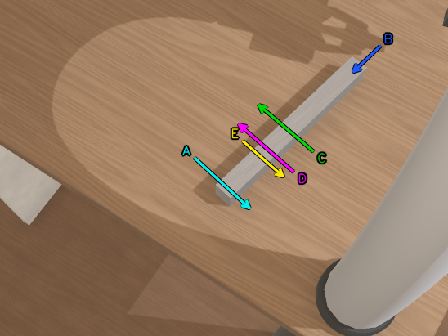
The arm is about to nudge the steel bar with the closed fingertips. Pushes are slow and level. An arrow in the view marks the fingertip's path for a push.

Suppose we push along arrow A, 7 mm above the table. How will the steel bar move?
It slides, and turns counterclockwise by about 20° (seen from above).
